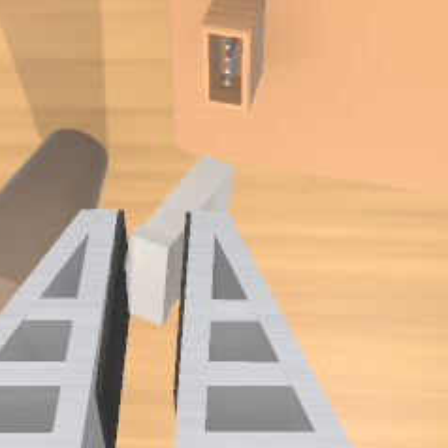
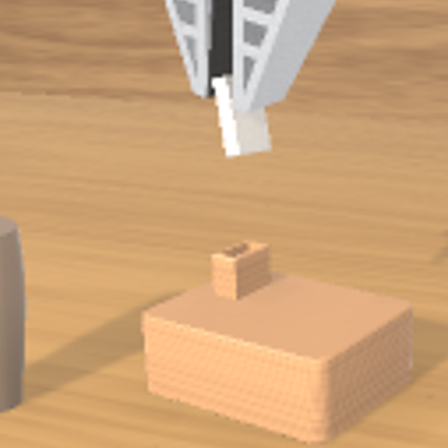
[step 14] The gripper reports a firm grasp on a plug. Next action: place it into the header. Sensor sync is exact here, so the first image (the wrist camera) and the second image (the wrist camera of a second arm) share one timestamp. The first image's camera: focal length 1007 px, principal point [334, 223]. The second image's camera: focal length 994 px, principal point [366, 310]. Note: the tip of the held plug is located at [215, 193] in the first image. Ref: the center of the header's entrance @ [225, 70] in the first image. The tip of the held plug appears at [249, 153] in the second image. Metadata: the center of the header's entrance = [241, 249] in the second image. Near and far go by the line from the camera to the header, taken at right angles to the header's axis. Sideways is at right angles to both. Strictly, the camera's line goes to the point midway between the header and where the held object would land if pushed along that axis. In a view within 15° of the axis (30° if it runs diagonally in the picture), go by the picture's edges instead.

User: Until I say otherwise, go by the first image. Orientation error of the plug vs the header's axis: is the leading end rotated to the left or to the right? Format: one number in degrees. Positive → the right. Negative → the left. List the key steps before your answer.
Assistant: Leading end at [215, 193]
20 mm back along its center line: [150, 276]
If it were straight, that would be at [180, 292]
The difference has a component of 34.2 px to the left
At about 7.58 px/mm, that's 34.2 / 7.58 = 4.5 mm
Its rear end leans asin(4.5 / 20) = 13° that way, so its leading end points to the right
Answer: 13
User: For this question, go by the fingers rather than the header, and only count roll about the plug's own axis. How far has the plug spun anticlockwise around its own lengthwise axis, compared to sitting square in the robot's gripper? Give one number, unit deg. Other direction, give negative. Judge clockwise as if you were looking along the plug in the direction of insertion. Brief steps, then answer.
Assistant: Across its leading end, its midline runs from [200, 187] to [231, 199]
Square in the fingers, that would run from [200, 189] to [231, 198]
So it's rolled about 6° clockwise
Answer: -6
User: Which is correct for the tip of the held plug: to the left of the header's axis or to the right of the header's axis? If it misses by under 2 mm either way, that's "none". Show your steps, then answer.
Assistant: Leading end at [215, 193], header at [225, 70]
Gap along the axis ≈ 29.1 mm
Pushed straight in, it lands at [255, 79]
Its miss has a component of 32.0 px to the right
Scale that way ≈ 6.0 px/mm
Offset = 32.0 / 6.0 = 5.3 mm
Answer: Right
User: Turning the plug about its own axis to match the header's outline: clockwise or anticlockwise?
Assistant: Anticlockwise
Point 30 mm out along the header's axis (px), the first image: [179, 187]
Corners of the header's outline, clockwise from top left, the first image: [208, 33], [242, 38], [241, 105], [208, 100]
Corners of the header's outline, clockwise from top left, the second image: [218, 253], [248, 241], [263, 244], [234, 257]
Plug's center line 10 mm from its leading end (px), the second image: [243, 117]
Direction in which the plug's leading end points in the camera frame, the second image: [0.14, 0.97, 0.19]
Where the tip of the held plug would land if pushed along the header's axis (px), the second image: [253, 253]
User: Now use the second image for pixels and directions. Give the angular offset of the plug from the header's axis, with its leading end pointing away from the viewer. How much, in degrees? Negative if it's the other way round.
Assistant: -11
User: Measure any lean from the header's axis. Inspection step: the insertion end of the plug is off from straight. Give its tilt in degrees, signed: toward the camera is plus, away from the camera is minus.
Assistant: 11°
